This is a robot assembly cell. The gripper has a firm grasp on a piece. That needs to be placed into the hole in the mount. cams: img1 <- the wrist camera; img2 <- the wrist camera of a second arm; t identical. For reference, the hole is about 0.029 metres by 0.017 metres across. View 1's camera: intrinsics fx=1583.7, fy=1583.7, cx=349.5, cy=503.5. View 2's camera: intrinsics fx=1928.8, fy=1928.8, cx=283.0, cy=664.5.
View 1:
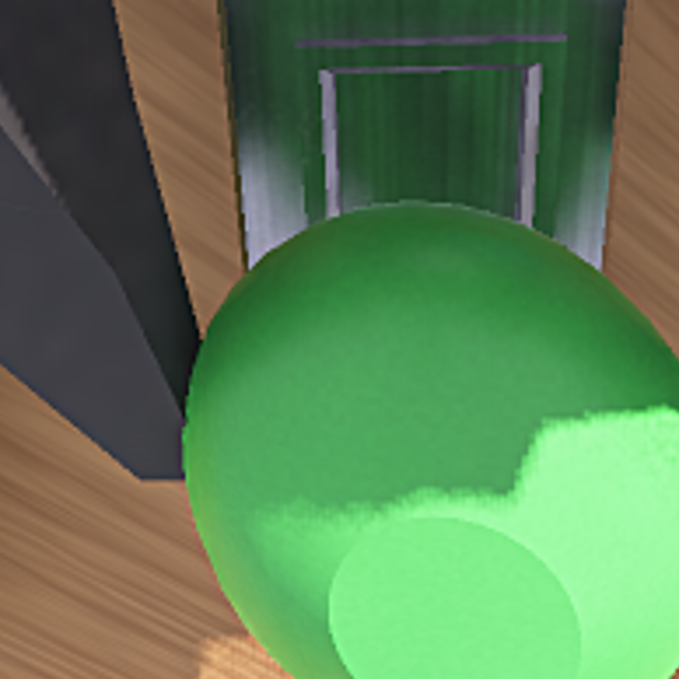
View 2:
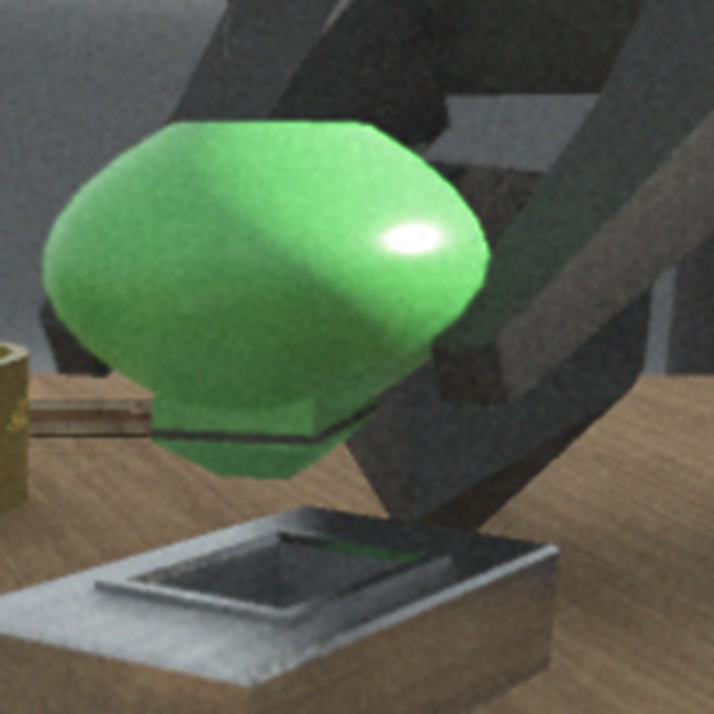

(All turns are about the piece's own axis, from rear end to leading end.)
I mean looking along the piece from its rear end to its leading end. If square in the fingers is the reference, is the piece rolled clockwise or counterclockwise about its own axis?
counterclockwise
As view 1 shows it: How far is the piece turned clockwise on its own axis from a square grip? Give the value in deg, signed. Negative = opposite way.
-15
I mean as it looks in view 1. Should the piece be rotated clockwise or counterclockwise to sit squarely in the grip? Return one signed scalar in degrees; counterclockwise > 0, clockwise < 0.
-15
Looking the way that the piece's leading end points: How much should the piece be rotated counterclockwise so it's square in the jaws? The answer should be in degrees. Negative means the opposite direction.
-15
